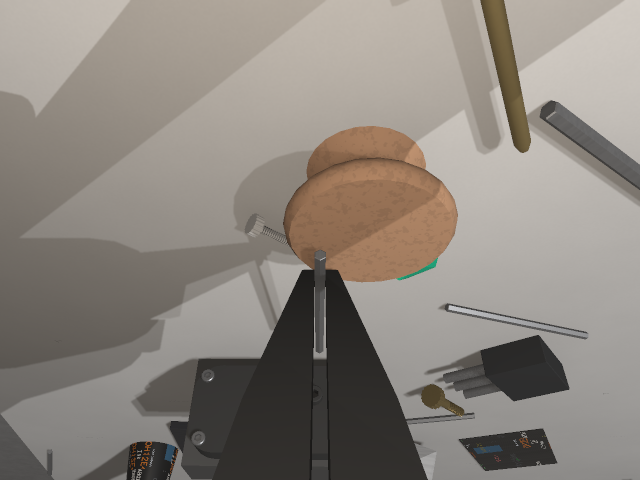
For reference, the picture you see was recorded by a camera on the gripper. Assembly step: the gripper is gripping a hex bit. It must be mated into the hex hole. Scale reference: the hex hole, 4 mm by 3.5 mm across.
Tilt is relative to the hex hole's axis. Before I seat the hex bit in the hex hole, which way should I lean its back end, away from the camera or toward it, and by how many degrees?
Away from the camera, by 6 degrees.
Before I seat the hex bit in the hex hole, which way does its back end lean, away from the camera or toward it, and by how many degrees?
Toward the camera, by 6 degrees.
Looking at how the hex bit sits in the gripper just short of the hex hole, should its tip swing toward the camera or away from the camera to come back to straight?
Its tip should swing 6° toward the camera.
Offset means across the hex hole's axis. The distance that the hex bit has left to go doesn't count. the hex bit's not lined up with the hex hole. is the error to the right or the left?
to the right
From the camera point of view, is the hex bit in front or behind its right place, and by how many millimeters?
Behind, 1.2 mm
